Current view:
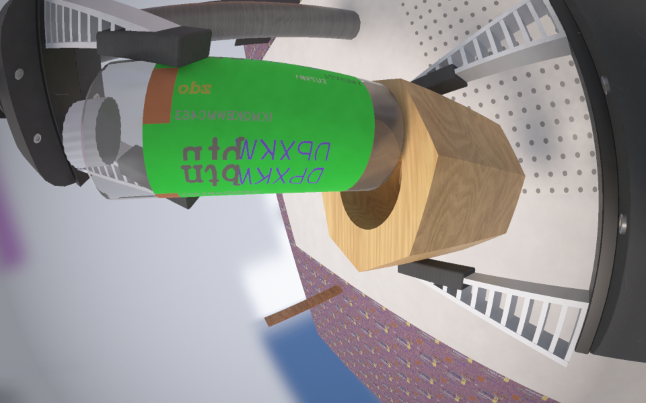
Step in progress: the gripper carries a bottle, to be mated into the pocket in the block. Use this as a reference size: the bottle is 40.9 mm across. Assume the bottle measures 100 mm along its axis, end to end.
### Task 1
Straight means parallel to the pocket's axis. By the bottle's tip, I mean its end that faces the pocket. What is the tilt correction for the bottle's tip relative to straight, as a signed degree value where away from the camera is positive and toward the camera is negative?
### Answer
-3°
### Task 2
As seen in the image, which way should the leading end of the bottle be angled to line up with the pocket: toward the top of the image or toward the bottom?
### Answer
bottom
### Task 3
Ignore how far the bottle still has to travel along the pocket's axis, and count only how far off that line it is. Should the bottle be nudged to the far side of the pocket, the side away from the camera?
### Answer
Yes
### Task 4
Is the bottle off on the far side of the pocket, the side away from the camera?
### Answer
No
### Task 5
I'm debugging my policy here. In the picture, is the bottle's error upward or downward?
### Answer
Upward
